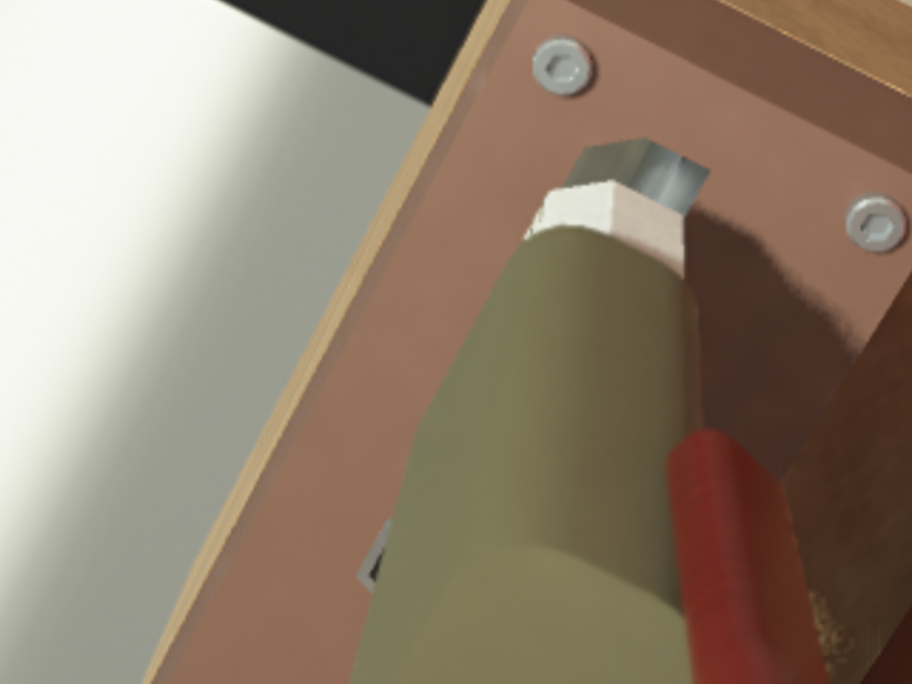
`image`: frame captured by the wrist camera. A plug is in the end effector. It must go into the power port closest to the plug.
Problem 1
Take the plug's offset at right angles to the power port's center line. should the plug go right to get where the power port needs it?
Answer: yes

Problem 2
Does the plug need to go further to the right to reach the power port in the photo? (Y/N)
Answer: Y

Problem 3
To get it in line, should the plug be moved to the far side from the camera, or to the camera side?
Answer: To the far side from the camera, 2.6 mm.

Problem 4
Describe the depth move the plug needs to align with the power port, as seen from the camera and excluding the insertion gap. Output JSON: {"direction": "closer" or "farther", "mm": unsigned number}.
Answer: {"direction": "farther", "mm": 2.6}
